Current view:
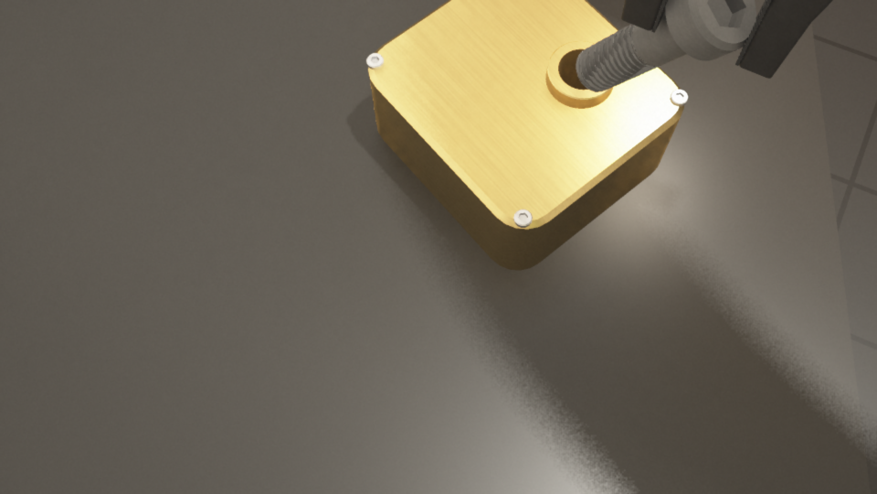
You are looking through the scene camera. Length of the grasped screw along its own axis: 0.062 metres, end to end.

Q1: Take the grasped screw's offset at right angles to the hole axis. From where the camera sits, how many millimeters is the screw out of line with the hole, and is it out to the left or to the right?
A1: 4.0 mm, to the right
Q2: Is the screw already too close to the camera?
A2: Yes
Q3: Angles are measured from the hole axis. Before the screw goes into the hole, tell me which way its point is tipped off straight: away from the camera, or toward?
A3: Away
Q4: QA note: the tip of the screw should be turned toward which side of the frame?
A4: Right
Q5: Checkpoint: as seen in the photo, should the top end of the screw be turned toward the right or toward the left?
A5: left
